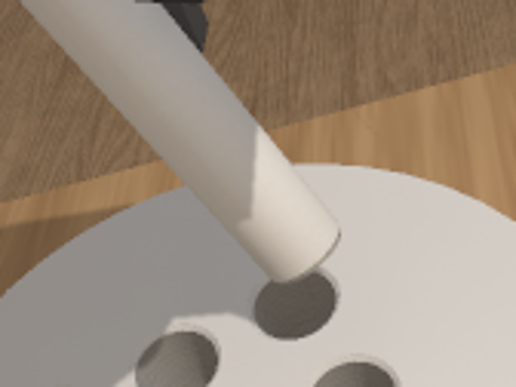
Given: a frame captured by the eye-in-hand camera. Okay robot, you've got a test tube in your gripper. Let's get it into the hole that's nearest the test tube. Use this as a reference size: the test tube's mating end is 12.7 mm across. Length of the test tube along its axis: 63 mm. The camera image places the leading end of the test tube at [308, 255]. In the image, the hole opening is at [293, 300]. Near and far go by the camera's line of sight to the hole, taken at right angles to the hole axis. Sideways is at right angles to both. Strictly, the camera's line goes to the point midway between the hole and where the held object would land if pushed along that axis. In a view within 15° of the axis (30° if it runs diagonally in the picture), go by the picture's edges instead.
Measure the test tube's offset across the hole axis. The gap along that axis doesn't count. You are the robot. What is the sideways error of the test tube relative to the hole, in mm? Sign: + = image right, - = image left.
+4.8 mm
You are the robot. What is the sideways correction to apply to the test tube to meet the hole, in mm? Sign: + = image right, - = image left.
-4.8 mm
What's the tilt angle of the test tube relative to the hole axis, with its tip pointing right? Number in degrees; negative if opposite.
18
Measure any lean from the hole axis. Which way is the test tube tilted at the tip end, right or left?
Right
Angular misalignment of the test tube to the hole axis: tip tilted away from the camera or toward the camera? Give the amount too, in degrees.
27 degrees toward
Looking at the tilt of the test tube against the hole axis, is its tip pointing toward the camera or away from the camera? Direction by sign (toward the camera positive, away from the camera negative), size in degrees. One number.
27
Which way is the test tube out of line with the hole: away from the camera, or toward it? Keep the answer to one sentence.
It is out of line toward the camera.
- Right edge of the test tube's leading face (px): [339, 230]
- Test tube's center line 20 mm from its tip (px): [215, 146]
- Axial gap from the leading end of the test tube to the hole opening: 11.6 mm
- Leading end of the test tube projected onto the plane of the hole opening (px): [327, 303]
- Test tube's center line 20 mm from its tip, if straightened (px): [269, 156]
